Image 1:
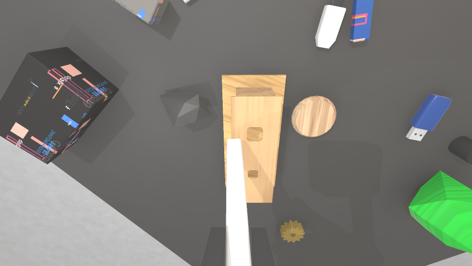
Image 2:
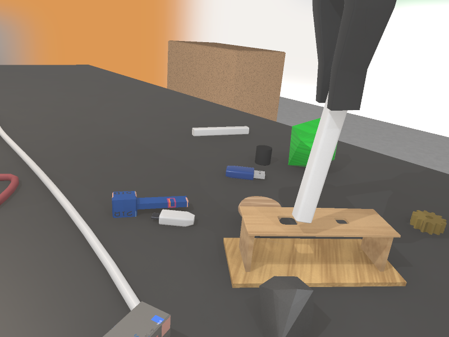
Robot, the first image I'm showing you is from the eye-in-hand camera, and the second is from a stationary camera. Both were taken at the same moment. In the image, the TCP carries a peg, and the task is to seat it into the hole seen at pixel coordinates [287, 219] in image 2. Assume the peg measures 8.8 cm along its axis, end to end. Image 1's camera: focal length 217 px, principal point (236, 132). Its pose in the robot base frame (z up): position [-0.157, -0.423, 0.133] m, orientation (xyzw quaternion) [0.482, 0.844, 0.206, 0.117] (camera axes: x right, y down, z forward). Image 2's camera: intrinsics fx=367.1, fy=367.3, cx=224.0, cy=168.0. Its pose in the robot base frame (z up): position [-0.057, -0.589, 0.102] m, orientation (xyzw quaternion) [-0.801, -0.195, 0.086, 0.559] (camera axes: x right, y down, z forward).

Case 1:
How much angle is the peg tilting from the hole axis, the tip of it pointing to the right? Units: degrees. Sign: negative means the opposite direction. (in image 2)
-7
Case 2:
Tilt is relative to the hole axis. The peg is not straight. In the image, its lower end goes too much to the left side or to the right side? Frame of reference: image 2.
left
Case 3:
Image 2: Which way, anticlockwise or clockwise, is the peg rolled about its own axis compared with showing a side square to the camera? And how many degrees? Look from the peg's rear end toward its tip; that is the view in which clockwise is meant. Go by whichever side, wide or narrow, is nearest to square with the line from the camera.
Anticlockwise, 25°
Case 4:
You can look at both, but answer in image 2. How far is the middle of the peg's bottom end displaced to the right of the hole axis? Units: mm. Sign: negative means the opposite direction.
8
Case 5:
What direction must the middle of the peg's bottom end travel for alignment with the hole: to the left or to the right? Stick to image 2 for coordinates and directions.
Left
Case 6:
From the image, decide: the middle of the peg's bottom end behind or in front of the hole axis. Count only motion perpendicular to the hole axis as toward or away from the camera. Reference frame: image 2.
In front
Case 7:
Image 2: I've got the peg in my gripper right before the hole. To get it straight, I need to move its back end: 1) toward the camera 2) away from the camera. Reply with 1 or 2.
1
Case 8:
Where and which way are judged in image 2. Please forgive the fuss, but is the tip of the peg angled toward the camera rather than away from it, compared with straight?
Yes
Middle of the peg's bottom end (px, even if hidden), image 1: (234, 144)
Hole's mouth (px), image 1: (254, 134)
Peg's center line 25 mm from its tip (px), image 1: (234, 168)
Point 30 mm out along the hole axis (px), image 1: (258, 156)
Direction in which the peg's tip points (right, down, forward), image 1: [-0.03, -0.58, 0.82]
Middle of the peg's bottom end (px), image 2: (301, 218)
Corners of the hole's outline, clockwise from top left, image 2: (276, 215), (293, 215), (299, 224), (281, 224)
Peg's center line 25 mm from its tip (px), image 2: (312, 181)
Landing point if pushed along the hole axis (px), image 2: (299, 232)
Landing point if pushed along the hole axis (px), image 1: (234, 137)
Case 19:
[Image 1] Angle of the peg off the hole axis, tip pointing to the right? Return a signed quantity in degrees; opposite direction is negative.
-1
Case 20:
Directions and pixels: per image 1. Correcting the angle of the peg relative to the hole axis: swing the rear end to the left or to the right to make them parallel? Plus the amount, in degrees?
Left, 1°
